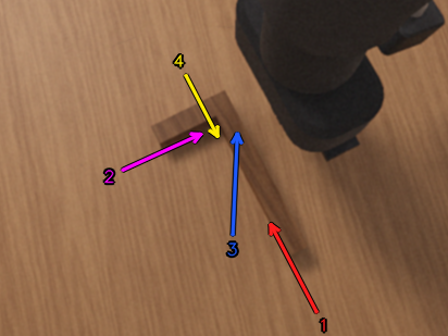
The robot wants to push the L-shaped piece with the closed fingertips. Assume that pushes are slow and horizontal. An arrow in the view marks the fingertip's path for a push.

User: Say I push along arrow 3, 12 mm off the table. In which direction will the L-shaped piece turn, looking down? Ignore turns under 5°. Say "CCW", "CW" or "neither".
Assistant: neither
